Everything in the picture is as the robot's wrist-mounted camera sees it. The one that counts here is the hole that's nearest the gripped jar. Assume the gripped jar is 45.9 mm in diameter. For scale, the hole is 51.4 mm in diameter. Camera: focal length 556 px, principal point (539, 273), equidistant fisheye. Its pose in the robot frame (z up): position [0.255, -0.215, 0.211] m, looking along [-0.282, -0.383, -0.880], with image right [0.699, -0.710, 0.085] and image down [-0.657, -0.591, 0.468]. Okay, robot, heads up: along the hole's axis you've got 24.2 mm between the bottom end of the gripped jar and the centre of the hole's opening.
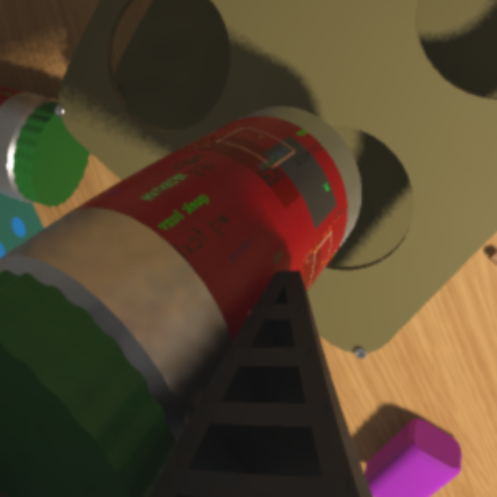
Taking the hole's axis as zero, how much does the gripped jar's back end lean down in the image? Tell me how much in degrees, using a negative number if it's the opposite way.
-1
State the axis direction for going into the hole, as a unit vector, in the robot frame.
[0.00, 0.00, -1.00]
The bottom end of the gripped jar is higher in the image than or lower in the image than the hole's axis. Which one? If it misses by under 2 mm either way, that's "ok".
Higher
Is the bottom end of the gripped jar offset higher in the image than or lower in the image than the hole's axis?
Higher
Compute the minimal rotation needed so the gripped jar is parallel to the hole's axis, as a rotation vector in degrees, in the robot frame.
[4, 3, 0]
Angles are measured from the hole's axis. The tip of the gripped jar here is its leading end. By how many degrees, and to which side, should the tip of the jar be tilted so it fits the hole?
5° to the left
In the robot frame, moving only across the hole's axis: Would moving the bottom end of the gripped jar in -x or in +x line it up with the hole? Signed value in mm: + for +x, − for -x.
-5.9
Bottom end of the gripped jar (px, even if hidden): (288, 184)
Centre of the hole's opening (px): (337, 201)
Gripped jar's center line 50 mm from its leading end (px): (197, 263)
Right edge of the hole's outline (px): (413, 197)
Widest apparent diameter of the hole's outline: 151 px
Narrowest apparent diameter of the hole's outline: 139 px
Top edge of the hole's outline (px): (328, 125)
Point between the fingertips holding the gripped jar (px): (176, 285)
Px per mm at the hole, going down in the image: 2.9
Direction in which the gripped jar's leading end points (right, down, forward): [0.00, -0.46, 0.89]
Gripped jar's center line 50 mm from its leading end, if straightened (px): (214, 264)
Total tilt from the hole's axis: 5°
